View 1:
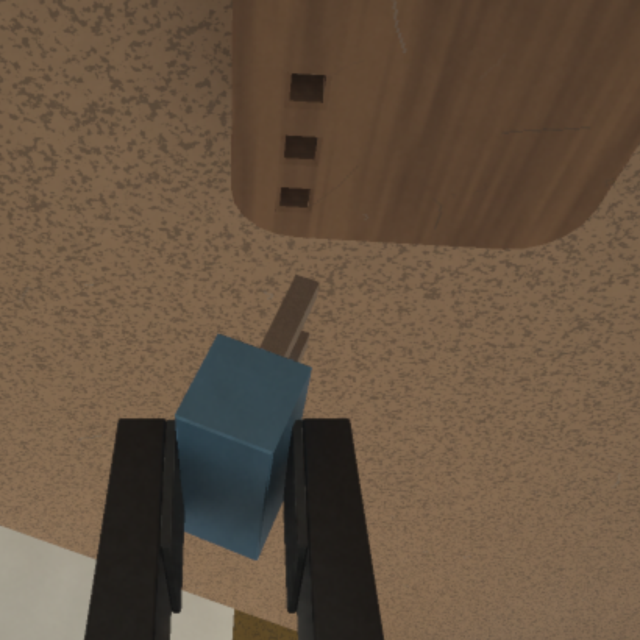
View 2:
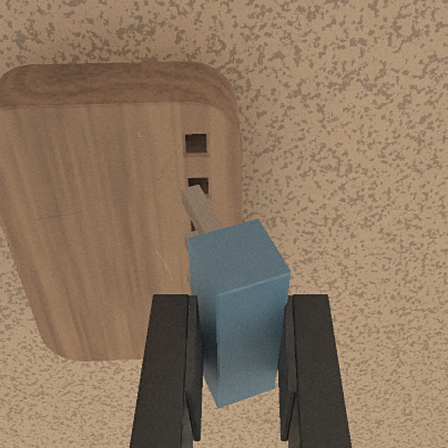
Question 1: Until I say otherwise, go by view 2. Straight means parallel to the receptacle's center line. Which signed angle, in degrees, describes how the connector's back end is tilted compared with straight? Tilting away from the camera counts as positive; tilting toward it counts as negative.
+6°

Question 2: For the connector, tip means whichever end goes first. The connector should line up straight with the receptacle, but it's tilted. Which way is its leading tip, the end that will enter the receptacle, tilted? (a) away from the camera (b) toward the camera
b

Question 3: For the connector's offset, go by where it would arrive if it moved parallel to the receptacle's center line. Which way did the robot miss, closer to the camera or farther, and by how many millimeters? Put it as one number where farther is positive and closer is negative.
-7.8 mm

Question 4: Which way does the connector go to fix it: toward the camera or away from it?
Away from the camera, 7.8 mm.

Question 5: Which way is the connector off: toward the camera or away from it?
Toward the camera, 7.8 mm.

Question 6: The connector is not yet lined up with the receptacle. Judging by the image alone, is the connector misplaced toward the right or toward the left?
Toward the left

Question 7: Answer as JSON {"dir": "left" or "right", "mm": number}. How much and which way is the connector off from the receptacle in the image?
{"dir": "left", "mm": 1.6}

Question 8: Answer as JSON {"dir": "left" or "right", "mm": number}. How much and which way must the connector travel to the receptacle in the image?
{"dir": "right", "mm": 1.6}

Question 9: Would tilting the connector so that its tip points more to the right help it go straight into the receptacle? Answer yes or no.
yes
